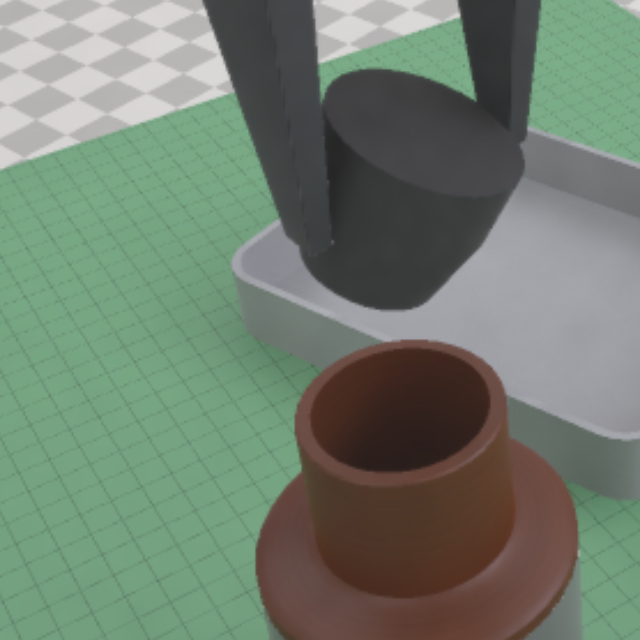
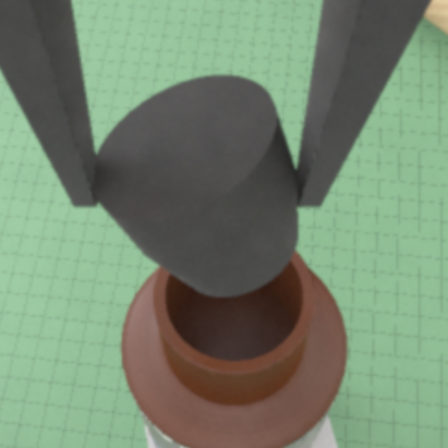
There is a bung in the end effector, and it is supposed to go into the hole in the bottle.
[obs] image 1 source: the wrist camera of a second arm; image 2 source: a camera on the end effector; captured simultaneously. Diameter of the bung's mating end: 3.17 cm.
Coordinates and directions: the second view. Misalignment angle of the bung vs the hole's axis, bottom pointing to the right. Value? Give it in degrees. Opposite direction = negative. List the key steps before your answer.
Bottom at (238, 245)
20 mm back along its center line: (198, 174)
If it were straight, that would be at (239, 192)
The difference has a component of 42.0 px to the left
At about 5.86 px/mm, that's 42.0 / 5.86 = 7.2 mm
Its upper end leans asin(7.2 / 20) = 21° that way, so its bottom points to the right
So: 21
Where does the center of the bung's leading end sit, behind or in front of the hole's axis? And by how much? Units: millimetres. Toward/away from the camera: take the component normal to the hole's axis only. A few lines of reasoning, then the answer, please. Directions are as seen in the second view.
The second view: bottom at (238, 245), hole at (233, 294)
The first view: bottom at (369, 262), hole at (400, 407)
Let g be the gap along the axis, d the offset away from the second view's camera, and s the offset to the right in the second view
s ≈ 0.8 mm
In the second view it looks 9.5 mm out along the axis: 0.38 g + 0.92 d - 0.01 s = 9.5
In the first view it looks 24.5 mm out along the axis: 0.74 g - 0.59 d - 0.33 s = 24.5
Solving: g = 31.4 mm, d = -2.6 mm
So: In front, 2.6 mm
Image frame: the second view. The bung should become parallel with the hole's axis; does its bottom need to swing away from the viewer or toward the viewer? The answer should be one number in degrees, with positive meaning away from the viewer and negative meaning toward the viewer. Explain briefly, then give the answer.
Bottom at (238, 245)
20 mm back along its center line: (198, 174)
If it were straight, that would be at (239, 192)
The difference has a component of 23.6 px away from the viewer
At about 5.06 px/mm, that's 23.6 / 5.06 = 4.7 mm
Its upper end leans asin(4.7 / 20) = 14° that way, so its bottom points toward the viewer
So: 14
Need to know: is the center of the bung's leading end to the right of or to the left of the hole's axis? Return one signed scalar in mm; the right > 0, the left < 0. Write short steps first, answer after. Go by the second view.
Bottom at (238, 245), hole at (233, 294)
Gap along the axis ≈ 31.5 mm
Pushed straight in, it lands at (237, 305)
Its miss has a component of 3.5 px to the right
Scale that way ≈ 4.35 px/mm
Offset = 3.5 / 4.35 = 0.8 mm
So: 0.8
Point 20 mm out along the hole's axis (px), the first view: (389, 321)
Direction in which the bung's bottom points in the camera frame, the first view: [-0.42, 0.78, 0.47]
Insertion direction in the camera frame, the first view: [0.01, 0.82, 0.57]
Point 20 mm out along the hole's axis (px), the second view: (234, 257)
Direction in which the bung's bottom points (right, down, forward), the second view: [0.39, 0.60, 0.70]
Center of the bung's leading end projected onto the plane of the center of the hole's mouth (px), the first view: (388, 401)
